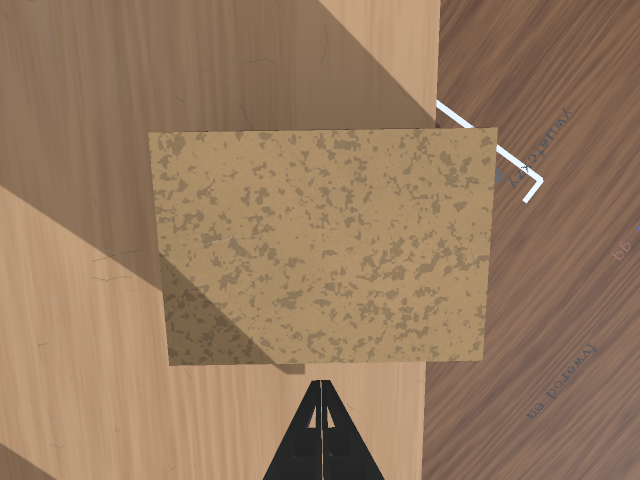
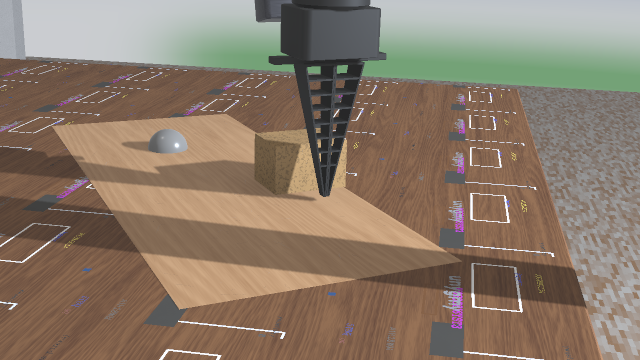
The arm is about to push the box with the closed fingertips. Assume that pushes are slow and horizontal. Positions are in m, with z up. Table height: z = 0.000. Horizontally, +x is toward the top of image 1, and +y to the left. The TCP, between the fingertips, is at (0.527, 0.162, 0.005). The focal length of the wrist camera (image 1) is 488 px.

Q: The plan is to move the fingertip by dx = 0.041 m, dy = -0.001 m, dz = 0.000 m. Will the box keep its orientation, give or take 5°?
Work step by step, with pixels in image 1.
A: The push goes from (321, 391) to (325, 272).
In image 1, it goes mostly up.
The center of mass is at (323, 231). Projected to the push's height, it's at (322, 219).
The push's line passes through the center of mass.
Pushing up, through the center of mass, slides it with almost no turn.
Answer: Yes

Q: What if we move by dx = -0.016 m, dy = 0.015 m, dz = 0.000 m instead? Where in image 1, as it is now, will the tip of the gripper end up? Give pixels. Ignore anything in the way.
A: (277, 433)
